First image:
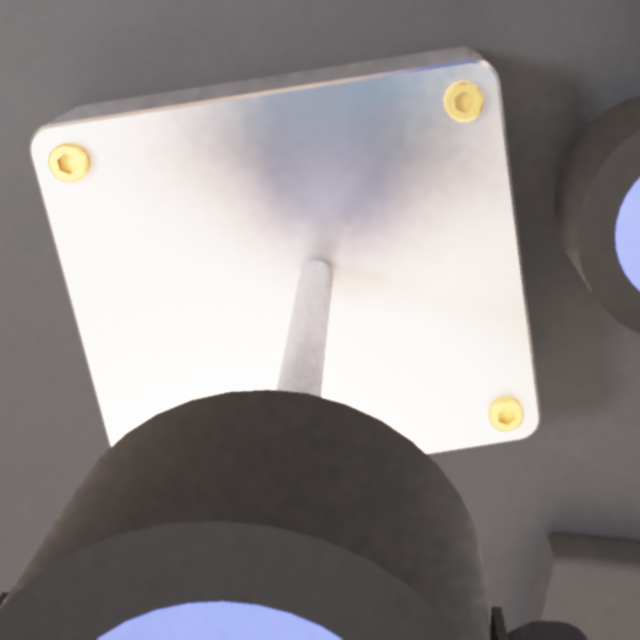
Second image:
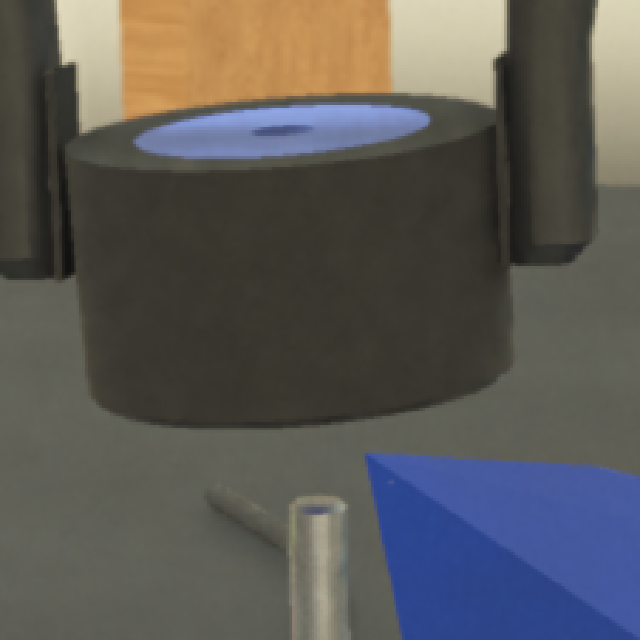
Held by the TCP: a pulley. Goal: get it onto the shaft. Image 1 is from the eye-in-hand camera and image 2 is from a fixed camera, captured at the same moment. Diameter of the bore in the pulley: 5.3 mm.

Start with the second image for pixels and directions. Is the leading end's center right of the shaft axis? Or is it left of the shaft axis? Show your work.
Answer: Leading end at (303, 380), shaft at (317, 500)
Gap along the axis ≈ 11.7 mm
Pushed straight on, it lands at (306, 515)
Its miss has a component of 11.2 px left
Scale that way ≈ 11.81 px/mm
Offset = 11.2 / 11.81 = 0.9 mm
Final answer: Left
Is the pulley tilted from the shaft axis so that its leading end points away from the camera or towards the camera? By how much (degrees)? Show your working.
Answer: If it were straight, the pulley would be seen about 77° from end-on
It's seen about 78° from end-on
Its rear end leans 78 - 77 = 1° away from the camera, so its leading end points towards the camera
Final answer: 1° towards
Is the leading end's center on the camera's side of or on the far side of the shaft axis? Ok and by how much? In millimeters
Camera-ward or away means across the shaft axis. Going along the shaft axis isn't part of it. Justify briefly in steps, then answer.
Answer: The second image: leading end at (303, 380), shaft at (317, 500)
The first image: leading end at (273, 579), shaft at (287, 463)
Let g be the gap along the axis, d the offset away from the second image's camera, and s the offset to the right in the second image
s ≈ -1.0 mm
In the second image it looks 10.1 mm out along the axis: 0.97 g + 0.25 d = 10.1
In the first image it looks 9.8 mm out along the axis: 0.46 g - 0.86 d - 0.22 s = 9.8
Solving: g = 11.7 mm, d = -4.9 mm
Final answer: 4.9 mm to the camera's side
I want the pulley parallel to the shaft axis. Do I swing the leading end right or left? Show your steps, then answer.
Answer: Leading end at (303, 380)
20 mm back along its center line: (283, 145)
If it were straight, that would be at (296, 145)
The difference has a component of 13.1 px left
At about 12.12 px/mm, that's 13.1 / 12.12 = 1.1 mm
Its rear end leans asin(1.1 / 20) = 3° that way, so its leading end points right
Final answer: Left
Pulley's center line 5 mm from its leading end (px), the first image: (264, 614)
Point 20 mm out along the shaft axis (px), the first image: (269, 585)
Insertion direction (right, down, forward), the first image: [-0.06, -0.32, 0.95]
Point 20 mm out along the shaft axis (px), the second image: (311, 271)
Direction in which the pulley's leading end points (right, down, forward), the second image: [0.06, 0.97, 0.22]
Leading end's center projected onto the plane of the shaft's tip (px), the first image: (283, 510)
